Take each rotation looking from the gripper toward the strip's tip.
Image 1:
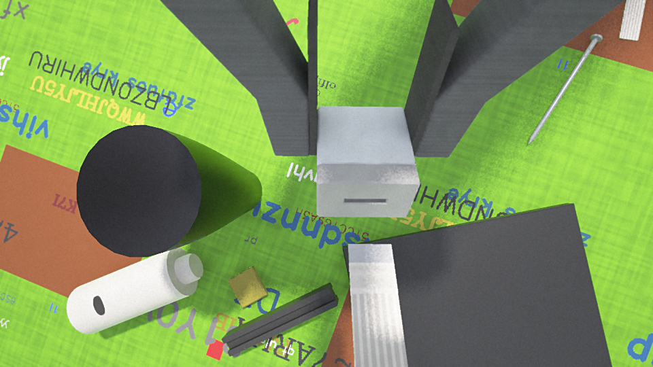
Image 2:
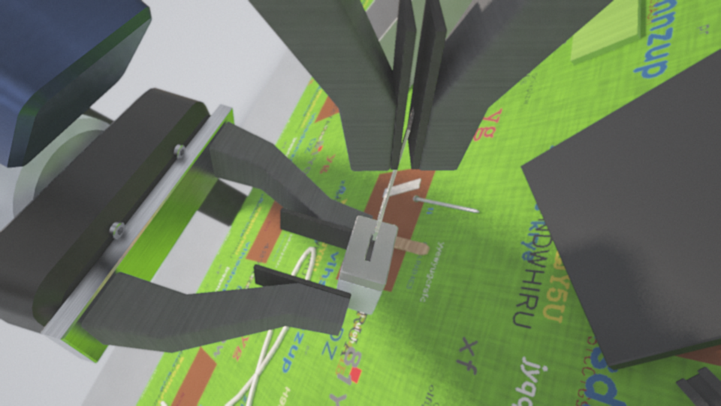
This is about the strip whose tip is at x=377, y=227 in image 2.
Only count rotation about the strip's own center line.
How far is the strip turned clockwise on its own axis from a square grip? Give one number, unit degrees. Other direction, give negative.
14
